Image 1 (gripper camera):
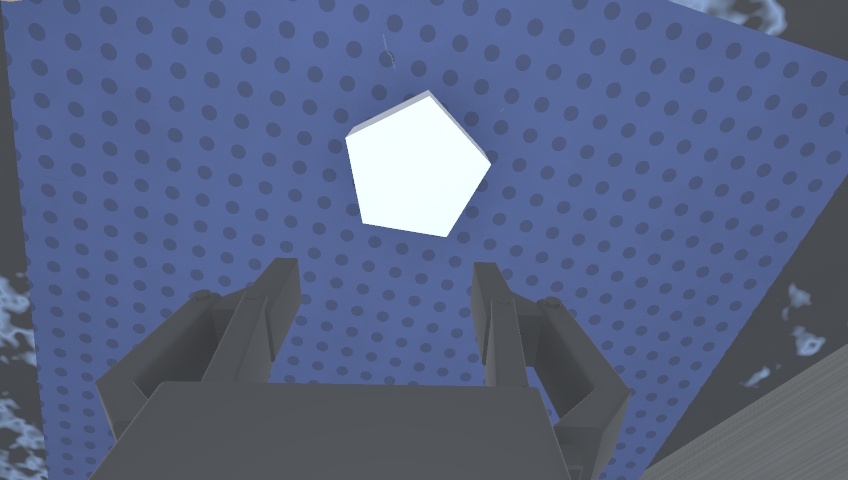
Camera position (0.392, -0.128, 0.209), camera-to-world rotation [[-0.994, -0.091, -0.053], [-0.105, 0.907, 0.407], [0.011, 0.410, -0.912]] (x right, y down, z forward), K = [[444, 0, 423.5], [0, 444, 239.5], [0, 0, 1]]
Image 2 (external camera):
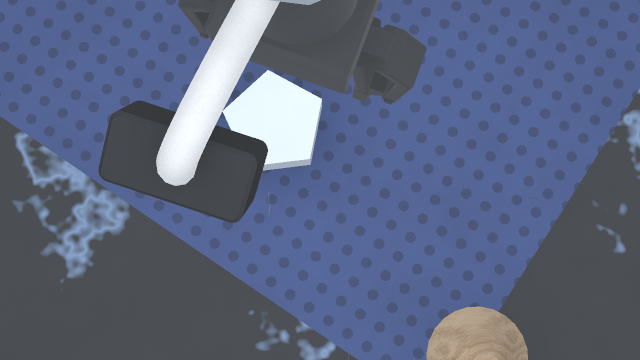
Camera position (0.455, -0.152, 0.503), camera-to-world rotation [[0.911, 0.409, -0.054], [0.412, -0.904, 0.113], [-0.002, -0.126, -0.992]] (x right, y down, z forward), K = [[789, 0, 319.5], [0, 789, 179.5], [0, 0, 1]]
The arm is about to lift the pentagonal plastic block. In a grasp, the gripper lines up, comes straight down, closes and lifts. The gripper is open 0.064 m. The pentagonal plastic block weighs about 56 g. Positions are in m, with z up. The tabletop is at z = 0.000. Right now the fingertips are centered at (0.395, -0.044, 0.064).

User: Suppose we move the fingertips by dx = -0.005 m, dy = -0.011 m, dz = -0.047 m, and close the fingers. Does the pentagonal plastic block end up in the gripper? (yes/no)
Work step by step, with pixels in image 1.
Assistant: Open fingertips: (336, 210) and (475, 213)
Their height above the table: 0.018 m
Way in: clear.
The fingers overlap it by 0.007 m from their tips.
Width at the pads: 0.048 m
Once gripped, the pads press on it about 20° from head-on.
Weight: about 56 g
Center of mass: (415, 166), 0.020 m horizontally from the middle of where it's gripped
The pads can hold that.
Answer: yes

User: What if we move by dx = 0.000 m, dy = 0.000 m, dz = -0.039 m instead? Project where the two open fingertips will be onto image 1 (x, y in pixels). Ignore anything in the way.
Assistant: (321, 238) and (462, 241)

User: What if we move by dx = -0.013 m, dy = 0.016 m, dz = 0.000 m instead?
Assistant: (334, 320) and (499, 323)

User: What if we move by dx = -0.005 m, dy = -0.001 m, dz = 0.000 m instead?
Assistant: (314, 280) and (485, 284)

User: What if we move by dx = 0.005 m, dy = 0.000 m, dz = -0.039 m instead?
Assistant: (310, 236) and (452, 240)

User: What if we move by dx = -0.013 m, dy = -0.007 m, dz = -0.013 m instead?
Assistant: (341, 251) and (503, 254)

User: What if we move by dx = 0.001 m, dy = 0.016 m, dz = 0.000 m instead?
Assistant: (297, 316) and (463, 319)

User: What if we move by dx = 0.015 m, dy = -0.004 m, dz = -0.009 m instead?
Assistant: (266, 257) and (432, 260)

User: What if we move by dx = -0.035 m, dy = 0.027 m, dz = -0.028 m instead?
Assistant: (391, 308) and (530, 310)
